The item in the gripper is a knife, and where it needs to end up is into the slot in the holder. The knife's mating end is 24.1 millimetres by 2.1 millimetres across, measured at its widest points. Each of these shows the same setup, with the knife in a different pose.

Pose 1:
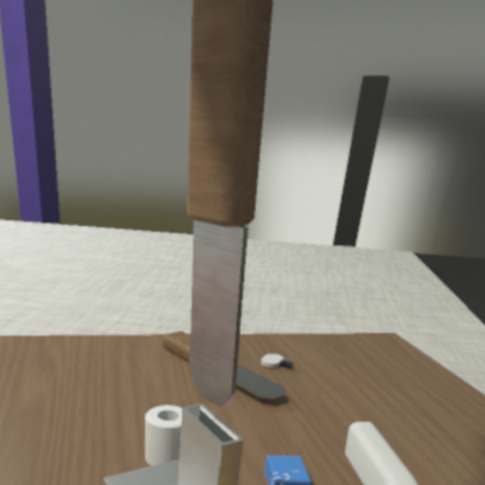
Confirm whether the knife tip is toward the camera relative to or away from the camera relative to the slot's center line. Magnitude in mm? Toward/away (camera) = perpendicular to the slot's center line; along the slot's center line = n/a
toward, 2.4 mm
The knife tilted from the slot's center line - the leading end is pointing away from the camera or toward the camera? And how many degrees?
away, 0.8°
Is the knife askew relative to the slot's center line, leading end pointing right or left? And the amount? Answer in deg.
right, 1.3°
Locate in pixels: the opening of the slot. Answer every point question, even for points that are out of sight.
(211, 422)
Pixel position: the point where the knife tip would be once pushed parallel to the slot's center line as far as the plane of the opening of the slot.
(208, 425)

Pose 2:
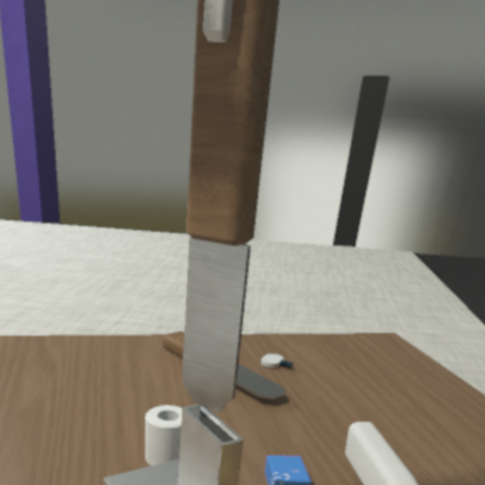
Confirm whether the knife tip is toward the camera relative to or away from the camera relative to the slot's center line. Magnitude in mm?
away, 5.8 mm
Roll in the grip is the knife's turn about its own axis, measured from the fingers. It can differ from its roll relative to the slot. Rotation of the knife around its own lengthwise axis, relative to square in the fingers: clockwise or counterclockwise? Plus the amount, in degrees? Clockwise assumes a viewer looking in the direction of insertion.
0.0°
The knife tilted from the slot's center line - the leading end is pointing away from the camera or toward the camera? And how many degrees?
away, 0.1°
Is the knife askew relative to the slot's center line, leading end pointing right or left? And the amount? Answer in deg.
left, 0.1°
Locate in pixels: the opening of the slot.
(211, 422)
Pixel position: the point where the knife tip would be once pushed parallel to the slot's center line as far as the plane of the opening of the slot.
(205, 415)

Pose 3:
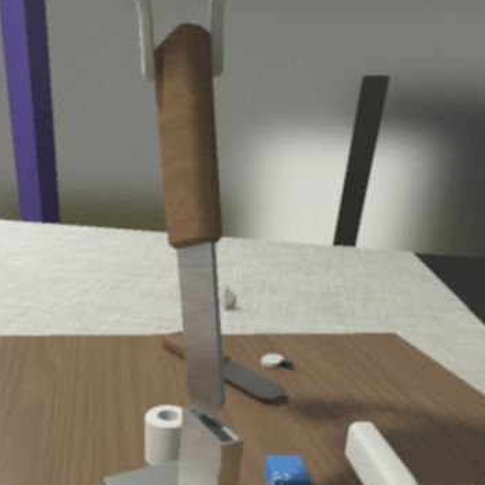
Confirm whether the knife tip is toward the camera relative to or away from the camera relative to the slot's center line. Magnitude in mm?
away, 2.6 mm
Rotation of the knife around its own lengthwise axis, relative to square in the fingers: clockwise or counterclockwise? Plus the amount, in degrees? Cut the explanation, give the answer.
counterclockwise, 28.6°
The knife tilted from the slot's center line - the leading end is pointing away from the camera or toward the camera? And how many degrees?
toward, 13.9°
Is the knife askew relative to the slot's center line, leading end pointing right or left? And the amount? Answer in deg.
right, 8.4°
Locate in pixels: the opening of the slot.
(211, 422)
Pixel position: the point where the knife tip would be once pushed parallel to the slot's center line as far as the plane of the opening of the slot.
(207, 419)

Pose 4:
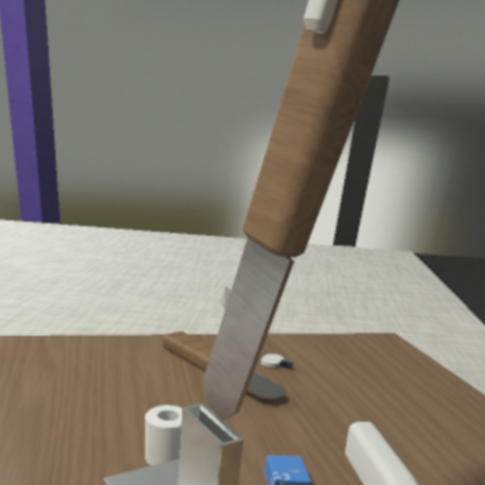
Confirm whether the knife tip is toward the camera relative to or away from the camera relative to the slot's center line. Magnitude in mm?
toward, 2.1 mm
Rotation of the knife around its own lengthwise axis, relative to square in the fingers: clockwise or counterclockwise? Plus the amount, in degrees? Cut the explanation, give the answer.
0.0°
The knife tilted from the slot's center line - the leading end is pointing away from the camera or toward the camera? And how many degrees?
away, 2.9°
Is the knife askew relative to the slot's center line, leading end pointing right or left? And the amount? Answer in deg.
left, 11.9°
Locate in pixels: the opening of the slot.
(211, 422)
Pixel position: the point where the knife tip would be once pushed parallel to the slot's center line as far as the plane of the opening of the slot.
(213, 425)

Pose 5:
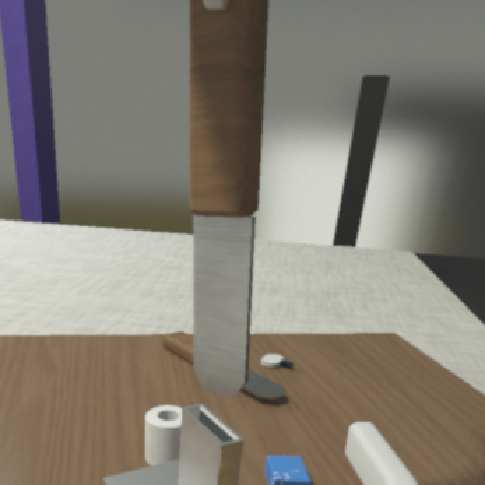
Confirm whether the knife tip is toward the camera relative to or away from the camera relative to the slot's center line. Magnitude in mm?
away, 1.5 mm
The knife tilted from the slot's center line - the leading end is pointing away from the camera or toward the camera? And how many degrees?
toward, 3.8°
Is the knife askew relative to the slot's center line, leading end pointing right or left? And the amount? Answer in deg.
right, 3.4°
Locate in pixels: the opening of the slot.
(211, 422)
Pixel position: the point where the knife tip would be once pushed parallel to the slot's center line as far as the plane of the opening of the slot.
(216, 421)

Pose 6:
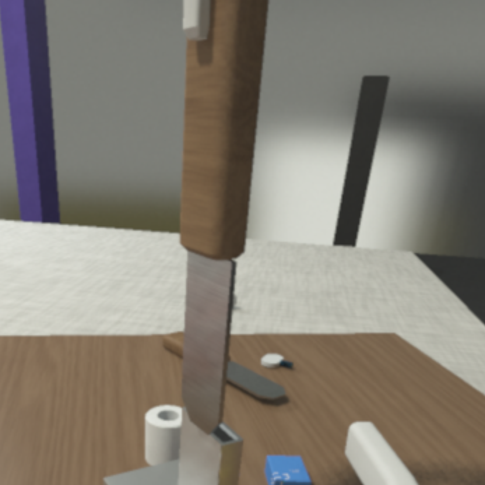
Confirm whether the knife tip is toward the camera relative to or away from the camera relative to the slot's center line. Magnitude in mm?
toward, 8.2 mm
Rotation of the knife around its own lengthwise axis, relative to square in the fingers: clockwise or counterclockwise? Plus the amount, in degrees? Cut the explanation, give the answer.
0.0°
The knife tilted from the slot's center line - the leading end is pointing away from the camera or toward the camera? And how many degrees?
away, 0.6°
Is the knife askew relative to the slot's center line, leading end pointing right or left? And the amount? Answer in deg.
right, 0.3°
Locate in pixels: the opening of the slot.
(211, 422)
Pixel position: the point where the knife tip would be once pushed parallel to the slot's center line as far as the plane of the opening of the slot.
(199, 432)
